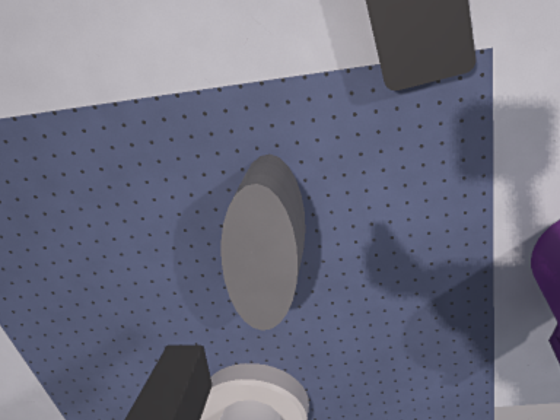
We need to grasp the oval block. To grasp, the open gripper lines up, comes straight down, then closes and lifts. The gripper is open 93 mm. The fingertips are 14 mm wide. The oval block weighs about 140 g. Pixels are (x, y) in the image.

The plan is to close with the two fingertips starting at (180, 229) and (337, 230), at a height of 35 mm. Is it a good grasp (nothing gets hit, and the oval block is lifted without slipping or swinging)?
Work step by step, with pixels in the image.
Way in: clear.
The fingers overlap it by 9 mm from their tips.
Width at the pads: 43 mm
Once gripped, the pads press on it about 5° from head-on.
Weight: about 140 g
Center of mass: (266, 244), 18 mm horizontally from the middle of where it's gripped
The pads can hold that.
Answer: Yes.
